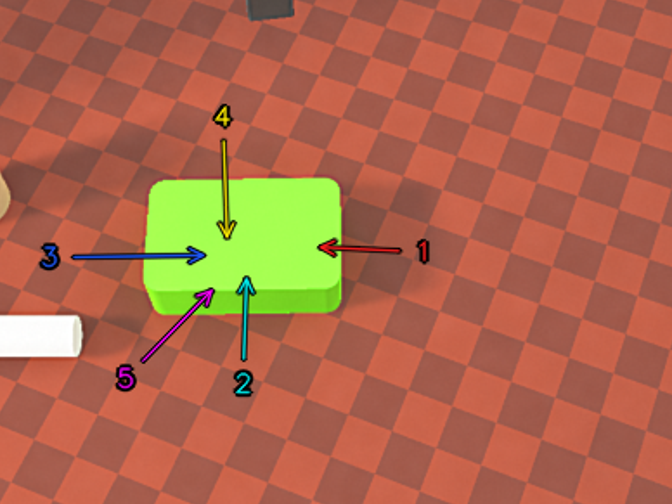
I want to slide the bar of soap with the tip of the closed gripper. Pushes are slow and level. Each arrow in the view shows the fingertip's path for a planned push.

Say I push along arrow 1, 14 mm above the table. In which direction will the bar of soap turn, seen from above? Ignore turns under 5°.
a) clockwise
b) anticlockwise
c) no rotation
c

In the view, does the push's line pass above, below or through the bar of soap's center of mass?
Through it

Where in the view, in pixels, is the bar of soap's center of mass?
(245, 246)

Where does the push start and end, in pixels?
From (399, 250) to (320, 247)
